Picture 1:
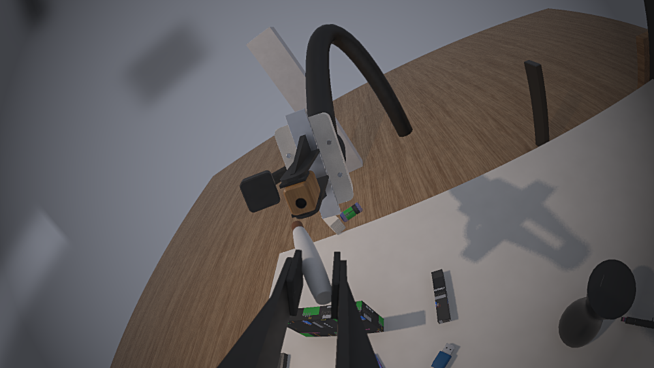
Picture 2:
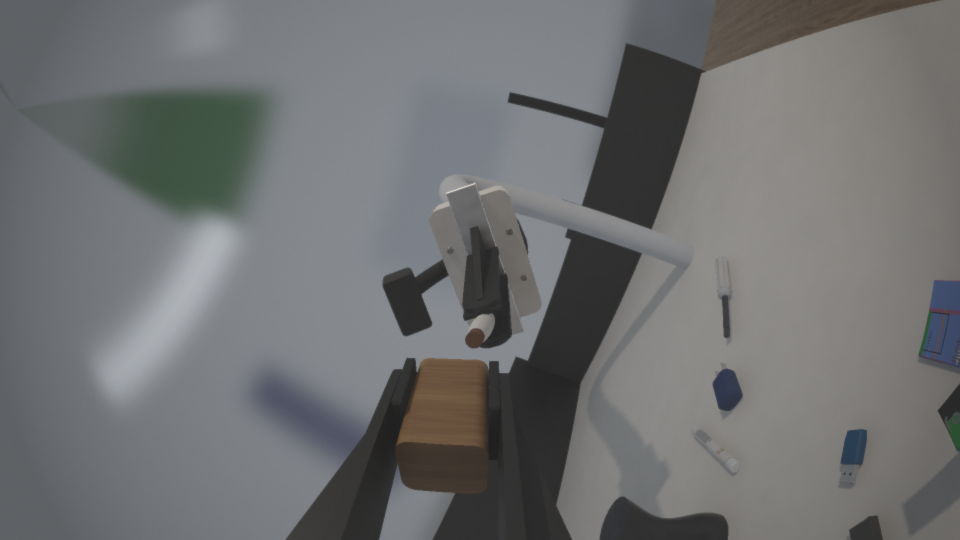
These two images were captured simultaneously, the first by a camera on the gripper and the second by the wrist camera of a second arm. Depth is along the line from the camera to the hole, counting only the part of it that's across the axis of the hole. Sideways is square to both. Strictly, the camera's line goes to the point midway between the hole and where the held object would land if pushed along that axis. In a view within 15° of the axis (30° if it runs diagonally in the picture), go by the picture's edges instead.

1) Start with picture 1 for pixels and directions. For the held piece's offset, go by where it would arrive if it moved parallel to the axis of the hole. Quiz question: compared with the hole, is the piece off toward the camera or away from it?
Away from it

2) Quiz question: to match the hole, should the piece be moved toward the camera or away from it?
Toward it

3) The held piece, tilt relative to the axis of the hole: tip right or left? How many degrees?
18° left

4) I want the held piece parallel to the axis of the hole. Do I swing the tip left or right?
right

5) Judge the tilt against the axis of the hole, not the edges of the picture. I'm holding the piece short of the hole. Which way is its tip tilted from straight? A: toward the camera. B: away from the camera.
B

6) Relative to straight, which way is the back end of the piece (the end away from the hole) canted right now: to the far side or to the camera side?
Camera side
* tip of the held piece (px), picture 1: (296, 225)
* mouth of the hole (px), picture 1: (301, 203)
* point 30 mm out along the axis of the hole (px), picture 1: (291, 225)
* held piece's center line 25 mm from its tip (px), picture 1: (306, 251)
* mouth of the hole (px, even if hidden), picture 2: (462, 382)
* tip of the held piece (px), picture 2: (473, 340)
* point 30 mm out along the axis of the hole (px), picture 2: (467, 331)
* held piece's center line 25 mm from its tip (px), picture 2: (481, 328)
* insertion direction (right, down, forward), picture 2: [-0.02, 0.33, -0.94]
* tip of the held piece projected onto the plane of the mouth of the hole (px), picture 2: (470, 386)
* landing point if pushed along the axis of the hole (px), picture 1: (304, 206)
